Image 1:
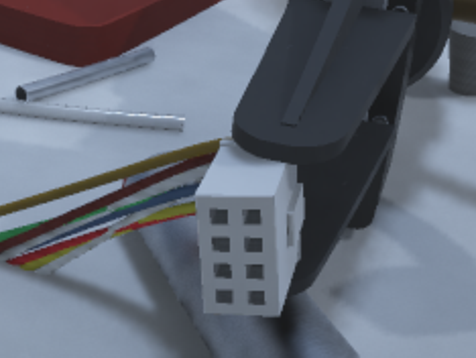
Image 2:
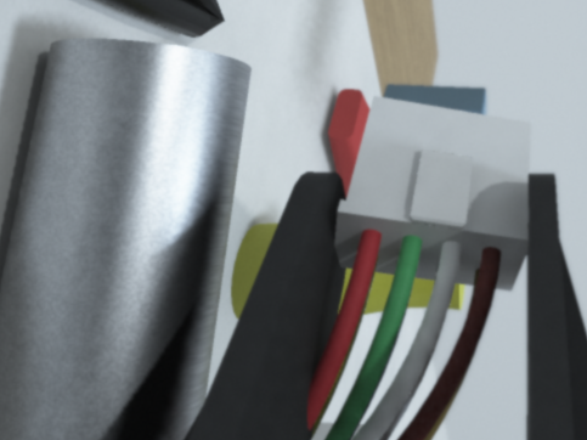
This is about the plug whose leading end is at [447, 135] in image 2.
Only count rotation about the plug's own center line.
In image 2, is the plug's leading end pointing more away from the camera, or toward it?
Away
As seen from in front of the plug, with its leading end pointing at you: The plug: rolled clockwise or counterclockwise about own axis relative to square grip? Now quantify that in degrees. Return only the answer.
Counterclockwise, 12 deg
